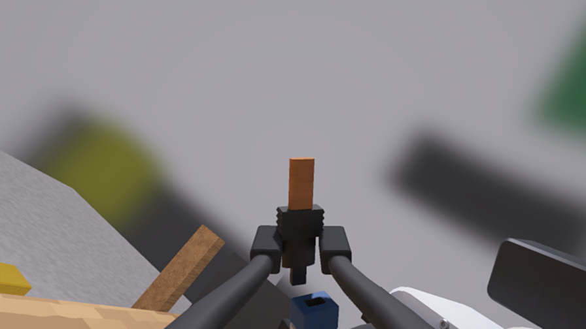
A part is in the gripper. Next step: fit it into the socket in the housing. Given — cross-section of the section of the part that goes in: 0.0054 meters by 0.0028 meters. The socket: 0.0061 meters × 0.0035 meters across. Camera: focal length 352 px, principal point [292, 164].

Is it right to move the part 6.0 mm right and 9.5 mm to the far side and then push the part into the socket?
Not yet. That move goes the wrong way. Twist the part 6° counterclockwise, as seen from its back end. Shift the part 6.0 mm right and 9.5 mm to the near side. Then slide it straight in.

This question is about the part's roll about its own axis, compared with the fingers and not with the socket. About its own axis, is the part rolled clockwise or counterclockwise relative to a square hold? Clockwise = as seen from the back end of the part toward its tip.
counterclockwise
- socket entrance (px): [314, 301]
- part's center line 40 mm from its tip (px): [301, 173]
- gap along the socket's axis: 0.8 mm
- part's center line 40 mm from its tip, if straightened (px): [302, 173]
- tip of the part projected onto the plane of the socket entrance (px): [297, 285]
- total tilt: 0°
